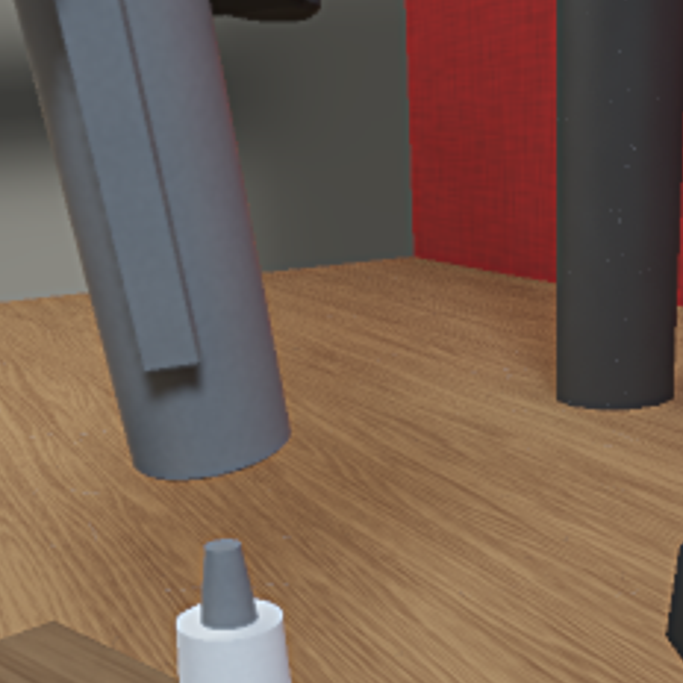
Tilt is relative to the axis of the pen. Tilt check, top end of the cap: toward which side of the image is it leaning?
Left

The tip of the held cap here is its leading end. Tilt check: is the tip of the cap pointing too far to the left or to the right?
right

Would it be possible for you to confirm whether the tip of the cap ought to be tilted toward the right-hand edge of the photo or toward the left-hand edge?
It ought to be tilted toward the left-hand edge.

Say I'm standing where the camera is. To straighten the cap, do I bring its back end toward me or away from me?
Away

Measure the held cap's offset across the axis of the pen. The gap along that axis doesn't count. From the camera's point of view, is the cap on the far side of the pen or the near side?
The far side

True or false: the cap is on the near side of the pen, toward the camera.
False

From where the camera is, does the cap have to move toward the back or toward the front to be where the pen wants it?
front
